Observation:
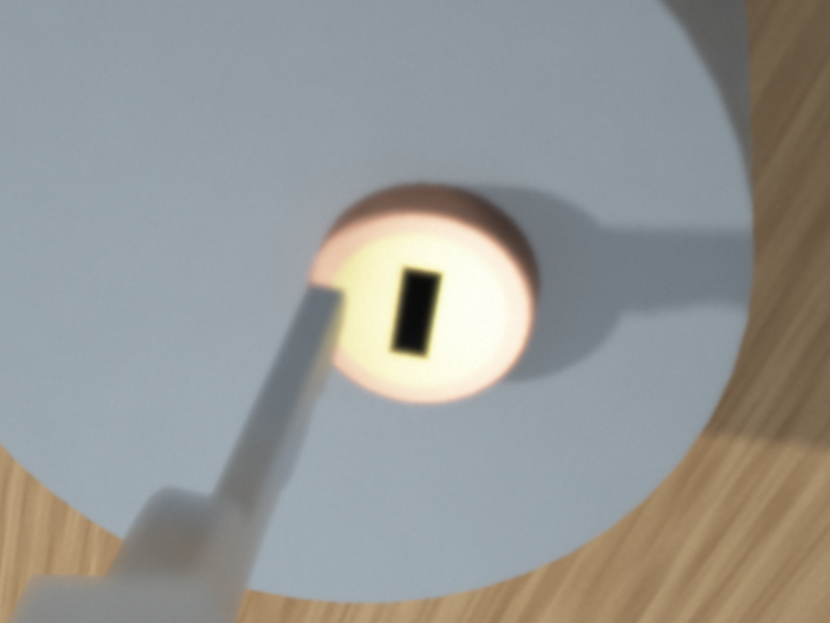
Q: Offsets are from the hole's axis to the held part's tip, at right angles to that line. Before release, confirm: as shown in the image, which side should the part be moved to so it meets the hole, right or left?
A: Right
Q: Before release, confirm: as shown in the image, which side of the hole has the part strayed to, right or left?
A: Left
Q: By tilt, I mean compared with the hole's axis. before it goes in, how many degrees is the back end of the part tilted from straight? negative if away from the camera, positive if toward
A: +3°
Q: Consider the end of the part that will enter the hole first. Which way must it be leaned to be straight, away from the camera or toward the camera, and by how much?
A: Toward the camera, 3°
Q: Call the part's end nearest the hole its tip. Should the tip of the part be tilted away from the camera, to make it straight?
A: No
